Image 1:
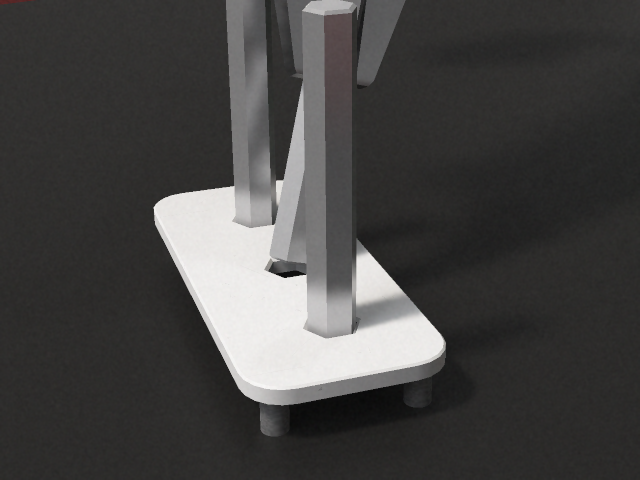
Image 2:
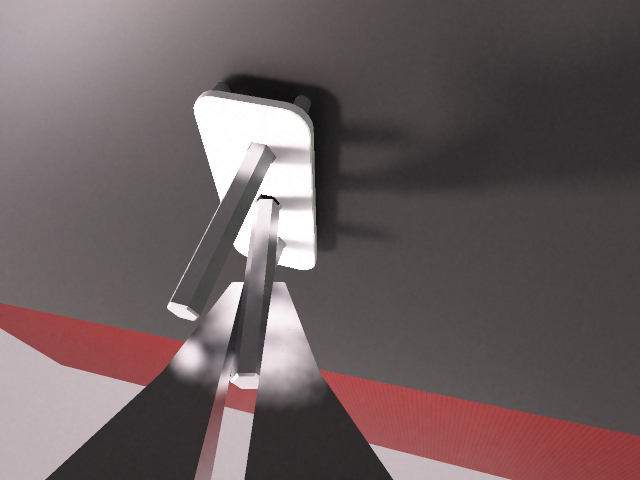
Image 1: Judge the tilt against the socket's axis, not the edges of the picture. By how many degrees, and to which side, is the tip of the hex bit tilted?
12° to the left

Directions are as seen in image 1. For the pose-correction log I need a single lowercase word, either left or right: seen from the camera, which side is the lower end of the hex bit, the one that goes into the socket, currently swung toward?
left

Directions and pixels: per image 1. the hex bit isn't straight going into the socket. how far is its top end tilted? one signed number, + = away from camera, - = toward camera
+14°
